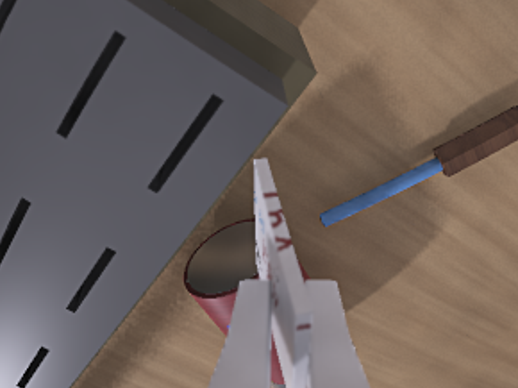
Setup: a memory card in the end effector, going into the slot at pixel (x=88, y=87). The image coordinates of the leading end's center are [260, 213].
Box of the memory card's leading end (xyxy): [253, 157, 266, 260]
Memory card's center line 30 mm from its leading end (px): [297, 355]
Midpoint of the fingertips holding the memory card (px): [288, 294]
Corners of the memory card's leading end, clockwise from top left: [253, 158], [266, 157], [266, 259], [255, 260]
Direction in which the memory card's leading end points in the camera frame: [-0.23, -0.43, 0.87]
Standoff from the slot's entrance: 12.1 mm
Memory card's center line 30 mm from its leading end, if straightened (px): [272, 342]

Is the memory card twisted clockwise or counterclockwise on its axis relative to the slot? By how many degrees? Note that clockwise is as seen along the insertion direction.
Counterclockwise, 36 degrees

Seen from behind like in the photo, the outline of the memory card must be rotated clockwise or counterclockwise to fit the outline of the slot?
clockwise

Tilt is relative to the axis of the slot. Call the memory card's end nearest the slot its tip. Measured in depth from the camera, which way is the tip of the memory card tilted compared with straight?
Toward the camera

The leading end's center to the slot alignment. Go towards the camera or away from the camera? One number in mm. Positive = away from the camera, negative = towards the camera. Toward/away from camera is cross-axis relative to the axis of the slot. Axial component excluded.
-10.0

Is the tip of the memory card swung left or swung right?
It's swung left.

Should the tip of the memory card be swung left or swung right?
It should be swung right.
